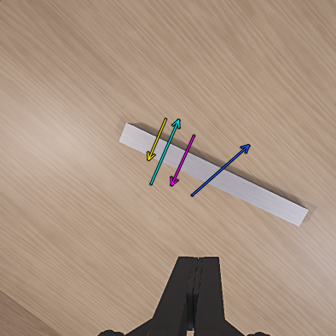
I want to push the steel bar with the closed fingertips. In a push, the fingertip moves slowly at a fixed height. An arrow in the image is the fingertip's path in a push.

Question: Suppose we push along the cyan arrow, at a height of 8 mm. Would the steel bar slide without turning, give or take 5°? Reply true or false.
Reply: false
